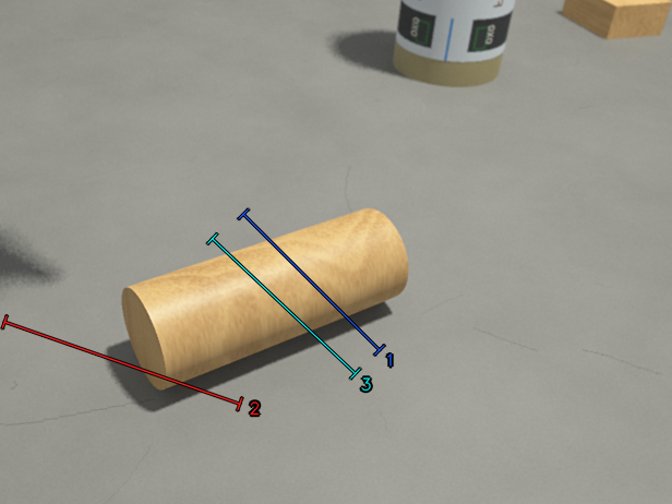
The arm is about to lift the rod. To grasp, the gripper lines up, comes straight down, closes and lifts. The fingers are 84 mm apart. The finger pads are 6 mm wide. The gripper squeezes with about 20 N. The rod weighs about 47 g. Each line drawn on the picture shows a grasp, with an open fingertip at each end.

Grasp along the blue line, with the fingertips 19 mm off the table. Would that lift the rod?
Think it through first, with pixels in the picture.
Open fingertips: [243, 214] and [379, 350]
Way in: clear.
The fingers overlap it by 14 mm from their tips.
Width at the pads: 32 mm
Once gripped, the pads press on it about 5° from head-on.
Weight: about 47 g
Center of mass: [269, 292], 13 mm horizontally from the middle of where it's gripped
The pads can hold that.
Answer: Yes
